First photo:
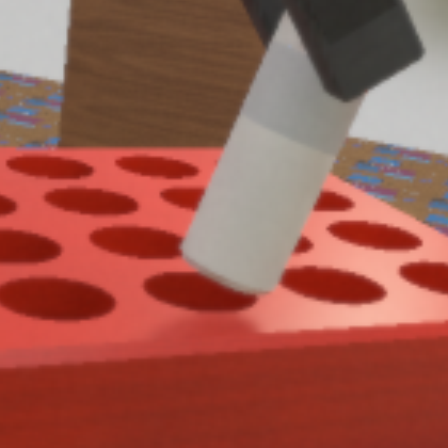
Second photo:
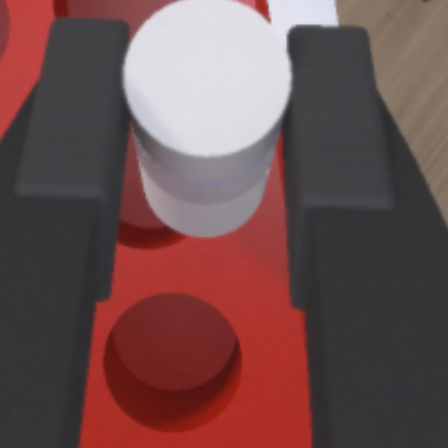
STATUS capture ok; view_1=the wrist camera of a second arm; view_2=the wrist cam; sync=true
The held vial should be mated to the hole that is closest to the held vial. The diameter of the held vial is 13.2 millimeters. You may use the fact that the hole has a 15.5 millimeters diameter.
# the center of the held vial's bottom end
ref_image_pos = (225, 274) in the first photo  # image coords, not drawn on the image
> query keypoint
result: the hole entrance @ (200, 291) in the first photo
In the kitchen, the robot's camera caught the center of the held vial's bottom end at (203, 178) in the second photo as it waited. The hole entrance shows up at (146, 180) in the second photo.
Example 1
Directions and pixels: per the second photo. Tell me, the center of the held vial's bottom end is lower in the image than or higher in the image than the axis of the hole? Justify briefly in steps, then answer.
Tip at (203, 178), hole at (146, 180)
Gap along the axis ≈ 4.7 mm
Pushed straight in, it lands at (203, 173)
Its miss has a component of 6.5 px up in the image
Scale that way ≈ 8.97 px/mm
Offset = 6.5 / 8.97 = 0.7 mm
=> higher

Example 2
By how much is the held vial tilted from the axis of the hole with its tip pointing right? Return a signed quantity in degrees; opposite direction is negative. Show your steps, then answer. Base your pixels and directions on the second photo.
Tip at (203, 178)
30 mm back along its center line: (206, 105)
If it were straight, that would be at (207, 213)
The difference has a component of 0.7 px left
At about 11.77 px/mm, that's 0.7 / 11.77 = 0.1 mm
Its tail end leans asin(0.1 / 30) = 0° that way
=> 0

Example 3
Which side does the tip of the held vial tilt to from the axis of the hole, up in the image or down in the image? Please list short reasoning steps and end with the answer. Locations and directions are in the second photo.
Tip at (203, 178)
30 mm back along its center line: (206, 105)
If it were straight, that would be at (207, 213)
The difference has a component of 107.0 px up in the image
At about 11.78 px/mm, that's 107.0 / 11.78 = 9.1 mm
Its tail end leans asin(9.1 / 30) = 18° that way, so its tip points down in the image
=> down
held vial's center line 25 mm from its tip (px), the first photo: (307, 93)
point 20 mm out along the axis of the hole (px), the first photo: (219, 144)
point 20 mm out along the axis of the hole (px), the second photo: (139, 201)
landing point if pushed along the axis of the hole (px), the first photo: (220, 308)
